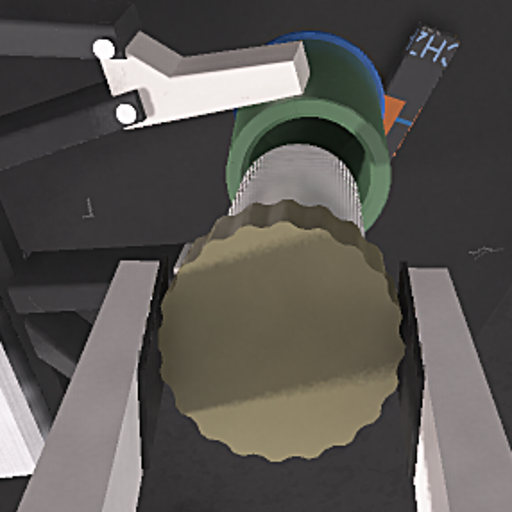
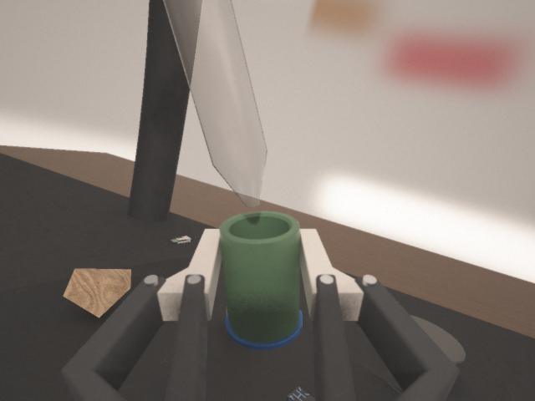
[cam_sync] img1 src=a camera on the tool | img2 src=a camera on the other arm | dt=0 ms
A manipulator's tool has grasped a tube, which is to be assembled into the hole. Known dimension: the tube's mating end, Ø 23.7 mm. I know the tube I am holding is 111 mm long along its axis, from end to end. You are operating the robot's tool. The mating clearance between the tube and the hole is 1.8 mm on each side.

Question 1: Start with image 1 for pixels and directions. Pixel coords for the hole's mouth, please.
(308, 178)
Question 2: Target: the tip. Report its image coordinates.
(300, 186)
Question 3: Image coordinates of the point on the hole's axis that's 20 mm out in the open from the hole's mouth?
(308, 213)
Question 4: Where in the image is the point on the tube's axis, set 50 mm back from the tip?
(294, 236)
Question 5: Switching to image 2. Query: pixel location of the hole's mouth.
(259, 224)
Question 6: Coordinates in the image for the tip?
(252, 205)
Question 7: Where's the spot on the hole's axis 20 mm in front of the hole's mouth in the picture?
(257, 182)
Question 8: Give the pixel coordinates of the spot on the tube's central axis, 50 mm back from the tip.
(220, 85)
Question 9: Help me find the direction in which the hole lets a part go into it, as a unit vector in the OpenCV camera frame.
[0.04, 0.94, 0.34]
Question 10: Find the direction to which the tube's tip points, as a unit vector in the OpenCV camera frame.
[0.24, 0.92, 0.30]
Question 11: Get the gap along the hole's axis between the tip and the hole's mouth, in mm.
10.0 mm
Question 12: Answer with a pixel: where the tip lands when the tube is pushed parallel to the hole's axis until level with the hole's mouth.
(254, 226)
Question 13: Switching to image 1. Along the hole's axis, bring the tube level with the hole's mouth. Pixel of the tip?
(301, 169)
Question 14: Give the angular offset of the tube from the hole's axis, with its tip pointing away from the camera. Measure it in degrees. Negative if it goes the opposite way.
11.6
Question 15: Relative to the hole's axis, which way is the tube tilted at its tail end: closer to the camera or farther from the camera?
closer
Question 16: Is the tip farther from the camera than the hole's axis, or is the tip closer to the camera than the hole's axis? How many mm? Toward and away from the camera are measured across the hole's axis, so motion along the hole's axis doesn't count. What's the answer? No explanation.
closer, 1.9 mm
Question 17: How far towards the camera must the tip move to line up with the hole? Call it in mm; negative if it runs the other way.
-1.9
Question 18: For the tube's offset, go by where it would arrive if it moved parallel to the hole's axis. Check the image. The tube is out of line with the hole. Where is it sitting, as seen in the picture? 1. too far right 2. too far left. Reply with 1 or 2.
2
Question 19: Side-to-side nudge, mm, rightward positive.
1.7 mm
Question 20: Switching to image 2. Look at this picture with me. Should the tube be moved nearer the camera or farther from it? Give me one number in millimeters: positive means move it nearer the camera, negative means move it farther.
-1.0 mm
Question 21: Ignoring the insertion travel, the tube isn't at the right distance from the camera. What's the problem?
It's too close to the camera.
